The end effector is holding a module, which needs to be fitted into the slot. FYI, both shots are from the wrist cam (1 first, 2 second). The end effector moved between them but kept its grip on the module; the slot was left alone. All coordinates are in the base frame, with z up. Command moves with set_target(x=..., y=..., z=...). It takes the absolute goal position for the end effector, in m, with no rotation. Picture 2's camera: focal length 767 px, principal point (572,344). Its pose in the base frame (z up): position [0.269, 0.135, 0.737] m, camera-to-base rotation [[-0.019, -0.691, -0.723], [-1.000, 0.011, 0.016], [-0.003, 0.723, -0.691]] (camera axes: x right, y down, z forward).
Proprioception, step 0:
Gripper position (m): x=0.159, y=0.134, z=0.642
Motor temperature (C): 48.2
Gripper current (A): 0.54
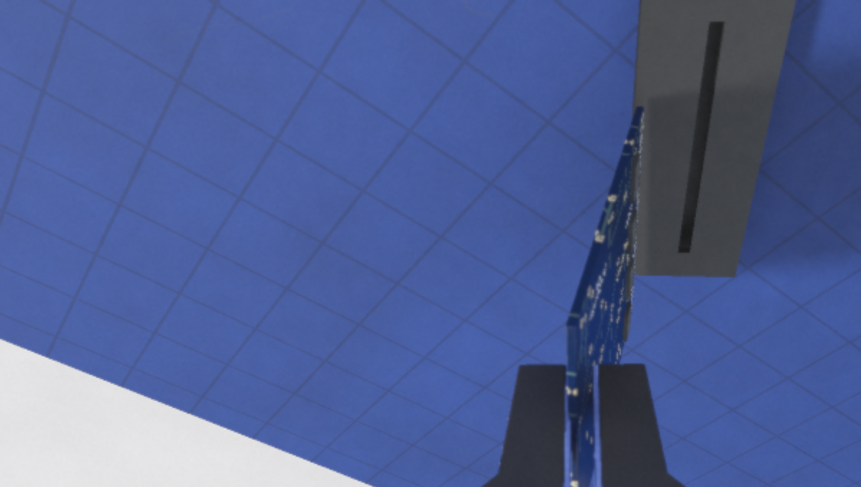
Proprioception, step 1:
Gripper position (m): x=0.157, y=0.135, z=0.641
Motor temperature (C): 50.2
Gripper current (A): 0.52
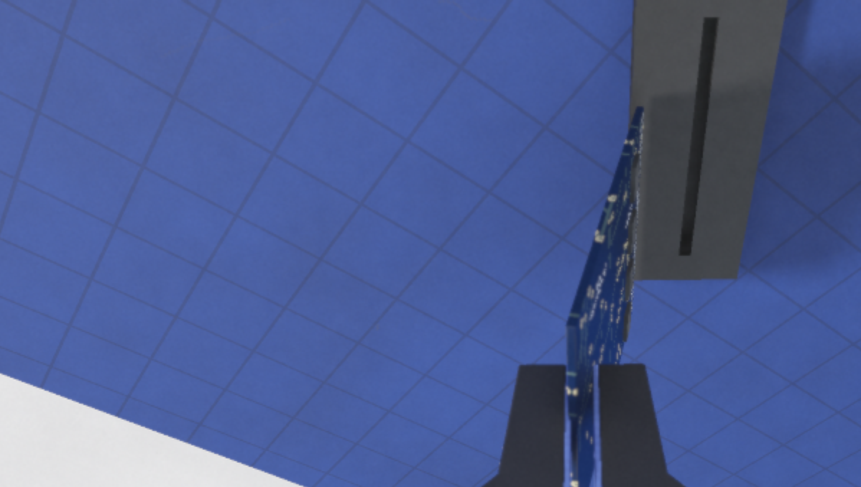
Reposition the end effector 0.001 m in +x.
set_target(x=0.158, y=0.135, z=0.641)
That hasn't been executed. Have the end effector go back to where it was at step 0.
set_target(x=0.159, y=0.134, z=0.642)
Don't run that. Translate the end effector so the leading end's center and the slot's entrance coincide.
set_target(x=0.173, y=0.121, z=0.638)
